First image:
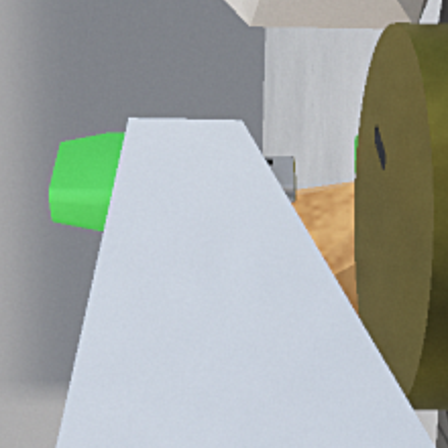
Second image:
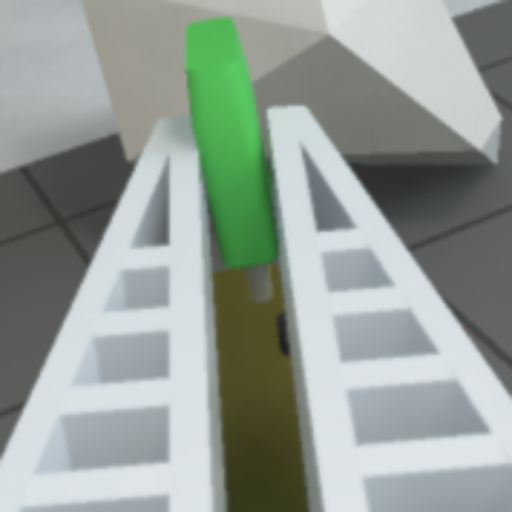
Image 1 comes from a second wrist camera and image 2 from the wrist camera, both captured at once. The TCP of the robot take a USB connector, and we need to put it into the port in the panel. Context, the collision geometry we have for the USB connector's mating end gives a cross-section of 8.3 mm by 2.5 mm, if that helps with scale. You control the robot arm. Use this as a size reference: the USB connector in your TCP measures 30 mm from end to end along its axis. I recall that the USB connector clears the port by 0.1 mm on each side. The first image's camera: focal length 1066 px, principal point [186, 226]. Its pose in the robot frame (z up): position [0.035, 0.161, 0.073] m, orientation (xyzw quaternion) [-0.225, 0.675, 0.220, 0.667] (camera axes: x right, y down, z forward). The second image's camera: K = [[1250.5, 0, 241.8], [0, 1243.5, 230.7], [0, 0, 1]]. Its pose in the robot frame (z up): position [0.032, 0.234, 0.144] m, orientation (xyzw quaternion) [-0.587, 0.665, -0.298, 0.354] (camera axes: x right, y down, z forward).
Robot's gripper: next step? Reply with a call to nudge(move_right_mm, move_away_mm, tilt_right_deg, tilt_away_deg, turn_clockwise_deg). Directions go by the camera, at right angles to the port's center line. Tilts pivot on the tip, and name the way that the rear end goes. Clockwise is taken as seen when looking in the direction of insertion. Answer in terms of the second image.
nudge(2.5, 3.4, 3, -3, -1)
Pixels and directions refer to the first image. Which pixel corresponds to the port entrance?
[379, 147]
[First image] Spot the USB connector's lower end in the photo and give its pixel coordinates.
[295, 178]
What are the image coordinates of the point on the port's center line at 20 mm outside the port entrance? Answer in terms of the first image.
[221, 146]
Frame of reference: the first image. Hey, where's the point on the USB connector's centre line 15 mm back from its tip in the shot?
[175, 179]
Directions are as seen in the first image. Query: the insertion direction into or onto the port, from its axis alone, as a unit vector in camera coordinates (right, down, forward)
[1.00, 0.00, 0.01]
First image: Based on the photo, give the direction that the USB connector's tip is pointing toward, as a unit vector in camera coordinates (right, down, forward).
[1.00, -0.01, -0.06]
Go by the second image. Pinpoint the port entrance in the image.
[289, 333]
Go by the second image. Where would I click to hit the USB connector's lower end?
[260, 282]
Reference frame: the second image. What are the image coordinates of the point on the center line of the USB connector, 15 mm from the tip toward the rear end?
[236, 169]
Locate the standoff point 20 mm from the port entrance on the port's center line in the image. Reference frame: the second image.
[271, 196]
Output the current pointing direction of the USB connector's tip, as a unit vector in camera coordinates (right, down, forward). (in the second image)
[0.17, 0.83, 0.53]
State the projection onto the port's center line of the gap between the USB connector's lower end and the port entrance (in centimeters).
1.1
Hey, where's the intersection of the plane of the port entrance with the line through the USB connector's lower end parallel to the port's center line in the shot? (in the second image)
[270, 354]
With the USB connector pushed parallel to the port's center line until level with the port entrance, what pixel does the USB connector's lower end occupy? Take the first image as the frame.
[381, 178]
